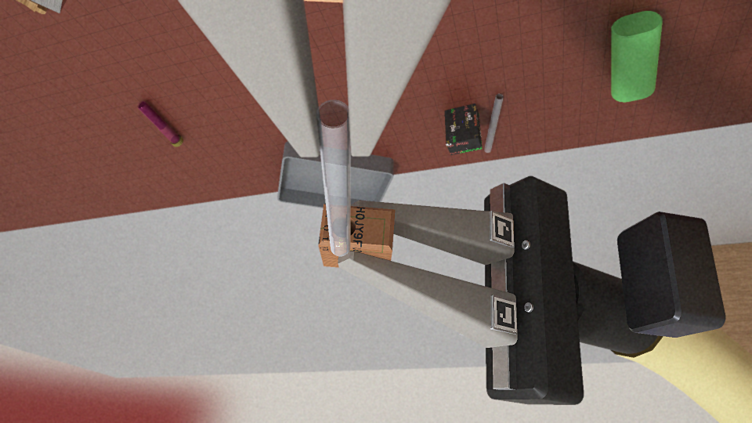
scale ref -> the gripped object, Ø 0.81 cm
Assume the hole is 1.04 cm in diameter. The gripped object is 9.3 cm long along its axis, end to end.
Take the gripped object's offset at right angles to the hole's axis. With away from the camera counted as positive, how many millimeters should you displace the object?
13.4 mm
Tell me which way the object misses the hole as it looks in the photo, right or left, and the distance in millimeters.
Left, 2.4 millimeters
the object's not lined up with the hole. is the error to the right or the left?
to the left
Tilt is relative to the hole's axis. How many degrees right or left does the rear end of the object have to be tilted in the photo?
2° left.
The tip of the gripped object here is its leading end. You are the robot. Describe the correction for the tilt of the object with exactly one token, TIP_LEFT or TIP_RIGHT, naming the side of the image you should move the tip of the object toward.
TIP_RIGHT
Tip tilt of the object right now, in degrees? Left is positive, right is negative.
+2°
